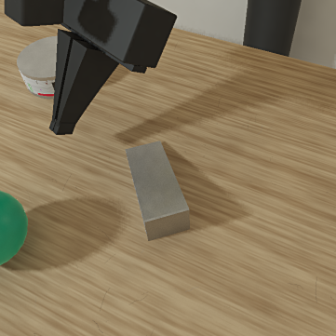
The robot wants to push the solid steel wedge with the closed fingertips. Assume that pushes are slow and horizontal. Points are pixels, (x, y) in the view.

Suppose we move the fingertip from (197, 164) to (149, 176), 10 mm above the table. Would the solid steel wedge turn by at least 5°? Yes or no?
Yes
